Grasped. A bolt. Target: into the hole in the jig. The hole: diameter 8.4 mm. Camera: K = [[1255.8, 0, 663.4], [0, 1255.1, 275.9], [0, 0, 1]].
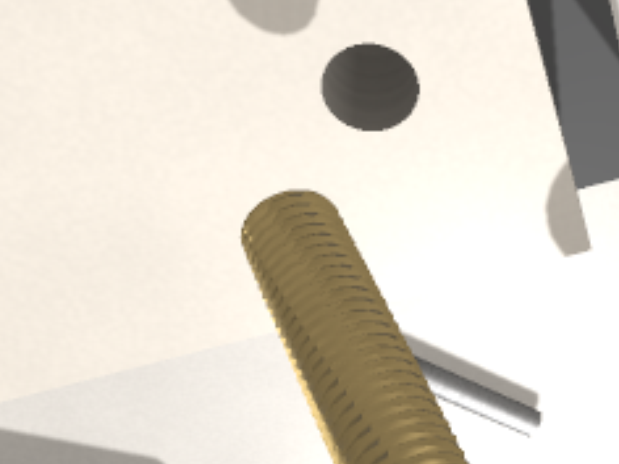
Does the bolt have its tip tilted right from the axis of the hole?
No
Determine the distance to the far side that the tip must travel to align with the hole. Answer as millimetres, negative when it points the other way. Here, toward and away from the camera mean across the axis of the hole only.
-5.6
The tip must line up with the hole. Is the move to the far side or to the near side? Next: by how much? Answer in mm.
Near side, 5.6 mm
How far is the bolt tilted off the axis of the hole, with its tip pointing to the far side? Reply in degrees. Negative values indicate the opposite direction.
-6
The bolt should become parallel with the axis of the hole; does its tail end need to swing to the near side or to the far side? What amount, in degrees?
Near side, 6 degrees
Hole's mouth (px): (370, 88)
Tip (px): (289, 227)
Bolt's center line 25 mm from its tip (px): (395, 451)
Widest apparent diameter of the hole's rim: 99 px
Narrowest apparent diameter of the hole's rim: 87 px
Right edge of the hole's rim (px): (419, 93)
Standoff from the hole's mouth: 15.5 mm
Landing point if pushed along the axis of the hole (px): (301, 138)
